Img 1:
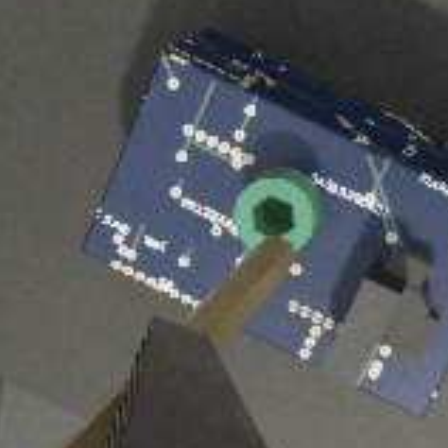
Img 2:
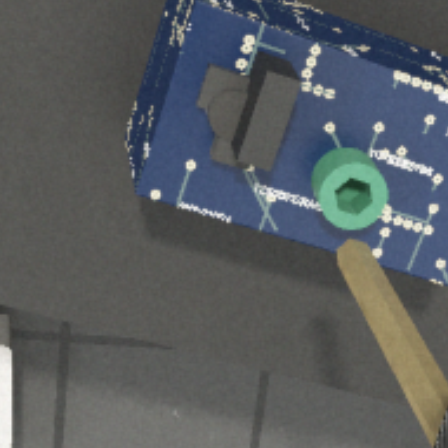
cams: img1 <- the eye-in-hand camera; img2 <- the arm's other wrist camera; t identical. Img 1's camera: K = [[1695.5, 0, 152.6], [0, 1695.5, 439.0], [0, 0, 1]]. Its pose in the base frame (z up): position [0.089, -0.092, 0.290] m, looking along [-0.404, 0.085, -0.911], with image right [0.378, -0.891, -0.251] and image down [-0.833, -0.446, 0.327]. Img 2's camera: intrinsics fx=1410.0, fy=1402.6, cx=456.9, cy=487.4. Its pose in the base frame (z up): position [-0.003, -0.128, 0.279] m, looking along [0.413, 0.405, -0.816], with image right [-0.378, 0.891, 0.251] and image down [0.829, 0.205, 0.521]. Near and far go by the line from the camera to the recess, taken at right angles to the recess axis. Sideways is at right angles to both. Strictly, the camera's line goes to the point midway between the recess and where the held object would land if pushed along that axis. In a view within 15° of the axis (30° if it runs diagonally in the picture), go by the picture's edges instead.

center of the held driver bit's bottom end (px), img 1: (275, 254)
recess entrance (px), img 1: (273, 218)
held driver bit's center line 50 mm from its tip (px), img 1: (122, 422)
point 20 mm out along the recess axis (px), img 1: (232, 263)
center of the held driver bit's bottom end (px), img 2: (352, 254)
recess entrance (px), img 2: (353, 196)
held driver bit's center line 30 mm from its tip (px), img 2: (421, 379)
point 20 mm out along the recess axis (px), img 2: (389, 261)
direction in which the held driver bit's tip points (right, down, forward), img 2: [-0.27, -0.52, 0.81]
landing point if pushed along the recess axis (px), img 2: (326, 201)
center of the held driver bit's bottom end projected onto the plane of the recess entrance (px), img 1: (305, 217)

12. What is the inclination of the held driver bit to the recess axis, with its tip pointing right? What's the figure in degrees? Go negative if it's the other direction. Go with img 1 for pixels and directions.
1

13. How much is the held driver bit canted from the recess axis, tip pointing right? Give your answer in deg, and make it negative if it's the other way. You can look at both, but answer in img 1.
1

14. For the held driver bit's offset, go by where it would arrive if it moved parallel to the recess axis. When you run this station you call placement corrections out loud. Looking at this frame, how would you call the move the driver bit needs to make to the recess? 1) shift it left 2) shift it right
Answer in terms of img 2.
2
